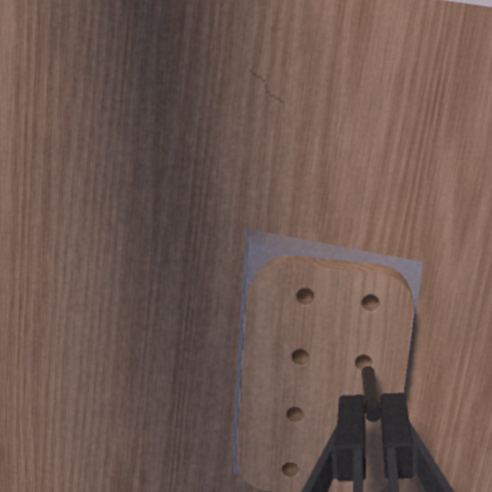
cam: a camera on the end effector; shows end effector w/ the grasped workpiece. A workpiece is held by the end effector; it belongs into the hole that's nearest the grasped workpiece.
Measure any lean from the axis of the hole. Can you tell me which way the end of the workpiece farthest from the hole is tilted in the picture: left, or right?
Right
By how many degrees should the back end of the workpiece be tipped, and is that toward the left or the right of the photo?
3°, toward the left.
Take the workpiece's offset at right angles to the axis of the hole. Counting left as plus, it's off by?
-1 mm
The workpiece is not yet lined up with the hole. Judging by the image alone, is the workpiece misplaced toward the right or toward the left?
Toward the right
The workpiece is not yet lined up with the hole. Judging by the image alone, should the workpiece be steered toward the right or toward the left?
Toward the left
